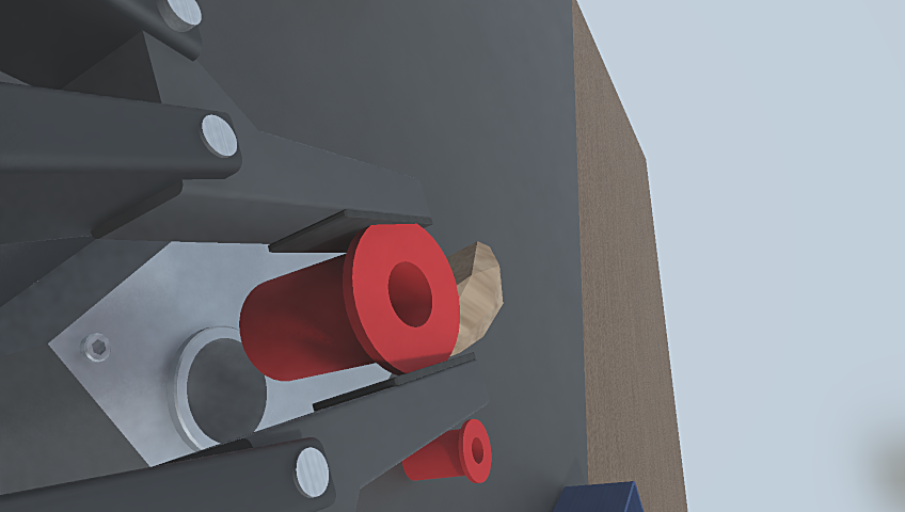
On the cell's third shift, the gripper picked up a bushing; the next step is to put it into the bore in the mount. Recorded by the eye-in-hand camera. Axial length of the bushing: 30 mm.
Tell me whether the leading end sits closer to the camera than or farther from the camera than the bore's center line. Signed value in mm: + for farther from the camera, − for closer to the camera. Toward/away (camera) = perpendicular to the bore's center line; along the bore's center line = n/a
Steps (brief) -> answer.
Leading end at (283, 329), bore at (229, 390)
Gap along the axis ≈ 21.9 mm
Pushed straight in, it lands at (196, 349)
Its miss has a component of 25.6 px closer to the camera
Scale that way ≈ 3.95 px/mm
Offset = 25.6 / 3.95 = 6.5 mm
Final answer: -6.5
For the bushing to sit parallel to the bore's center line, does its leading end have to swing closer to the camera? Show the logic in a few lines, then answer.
If it were straight, the bushing would be seen about 49° from end-on
It's seen about 40° from end-on
Its rear end leans 49 - 40 = 9° closer to the camera, so its leading end points farther from the camera
Final answer: Yes
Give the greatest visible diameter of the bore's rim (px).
106
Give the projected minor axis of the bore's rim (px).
80
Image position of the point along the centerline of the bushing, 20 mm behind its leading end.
(362, 307)
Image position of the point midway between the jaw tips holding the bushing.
(417, 300)
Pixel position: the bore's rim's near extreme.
(187, 400)
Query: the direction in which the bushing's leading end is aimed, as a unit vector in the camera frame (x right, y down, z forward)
[-0.79, 0.24, 0.57]
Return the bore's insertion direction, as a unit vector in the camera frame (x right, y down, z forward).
[-0.87, 0.23, 0.43]
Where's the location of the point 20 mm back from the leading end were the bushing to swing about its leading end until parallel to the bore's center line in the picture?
(374, 308)
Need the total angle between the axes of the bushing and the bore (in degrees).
9
